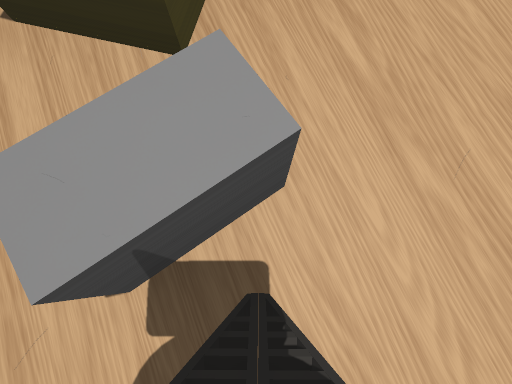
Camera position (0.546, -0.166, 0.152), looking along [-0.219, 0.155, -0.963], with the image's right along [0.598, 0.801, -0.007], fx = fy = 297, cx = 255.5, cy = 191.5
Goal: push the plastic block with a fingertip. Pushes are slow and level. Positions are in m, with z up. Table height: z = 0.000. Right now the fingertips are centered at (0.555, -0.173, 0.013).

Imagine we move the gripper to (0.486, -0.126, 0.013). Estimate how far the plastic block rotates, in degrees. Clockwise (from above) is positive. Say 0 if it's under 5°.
-34

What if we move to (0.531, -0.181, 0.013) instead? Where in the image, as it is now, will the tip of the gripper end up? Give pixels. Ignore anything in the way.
(210, 267)
